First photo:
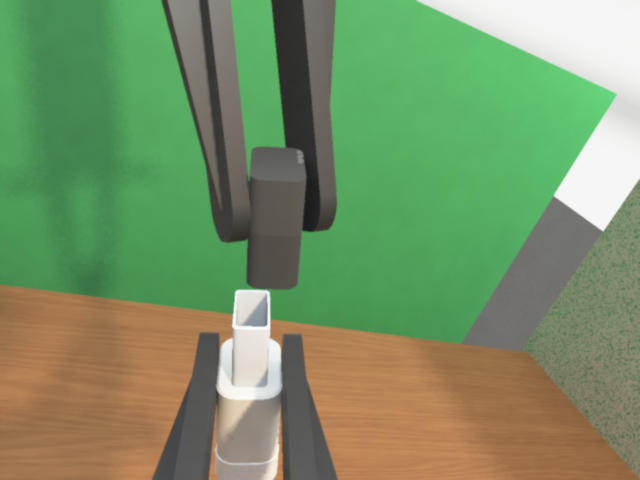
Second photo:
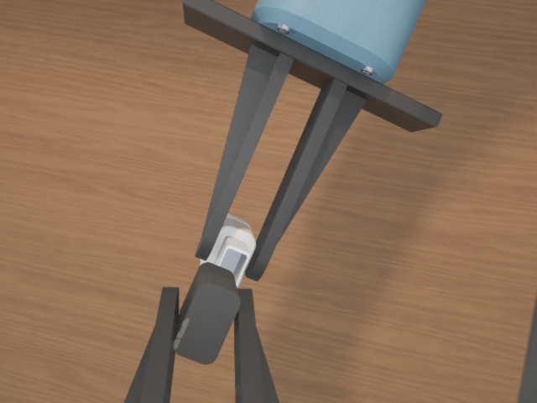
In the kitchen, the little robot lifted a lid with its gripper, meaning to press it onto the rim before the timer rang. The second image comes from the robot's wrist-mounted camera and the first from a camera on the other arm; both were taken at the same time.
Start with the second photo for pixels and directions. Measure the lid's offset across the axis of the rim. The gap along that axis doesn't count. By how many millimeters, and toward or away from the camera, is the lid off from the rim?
6.0 mm away from the camera.
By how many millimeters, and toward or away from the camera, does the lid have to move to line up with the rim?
6.0 mm toward the camera.
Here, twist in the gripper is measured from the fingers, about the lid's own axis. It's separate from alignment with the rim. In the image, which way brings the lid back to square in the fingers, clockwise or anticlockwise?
anticlockwise
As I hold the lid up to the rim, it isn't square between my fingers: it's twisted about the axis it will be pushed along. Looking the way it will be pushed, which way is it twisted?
Clockwise
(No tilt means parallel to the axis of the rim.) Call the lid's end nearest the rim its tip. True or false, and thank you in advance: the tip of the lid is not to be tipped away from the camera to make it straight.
True
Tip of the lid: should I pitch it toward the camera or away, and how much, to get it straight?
Toward, 3°
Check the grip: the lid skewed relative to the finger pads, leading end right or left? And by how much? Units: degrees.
1° left
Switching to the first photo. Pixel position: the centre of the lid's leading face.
(272, 266)
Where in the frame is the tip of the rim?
(252, 308)
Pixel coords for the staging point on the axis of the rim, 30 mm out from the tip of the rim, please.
(255, 203)
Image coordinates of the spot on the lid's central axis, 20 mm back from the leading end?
(275, 199)
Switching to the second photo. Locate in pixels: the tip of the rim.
(229, 272)
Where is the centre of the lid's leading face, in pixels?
(206, 295)
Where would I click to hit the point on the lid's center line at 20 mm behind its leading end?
(207, 313)
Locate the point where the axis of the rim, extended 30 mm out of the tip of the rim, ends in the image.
(232, 298)
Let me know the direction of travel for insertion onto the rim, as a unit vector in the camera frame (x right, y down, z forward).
[-0.11, -0.12, 0.99]
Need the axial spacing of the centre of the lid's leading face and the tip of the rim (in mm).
8.0
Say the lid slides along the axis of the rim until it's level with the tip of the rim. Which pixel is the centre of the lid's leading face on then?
(207, 288)
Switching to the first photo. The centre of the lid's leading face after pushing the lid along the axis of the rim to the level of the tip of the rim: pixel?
(270, 291)
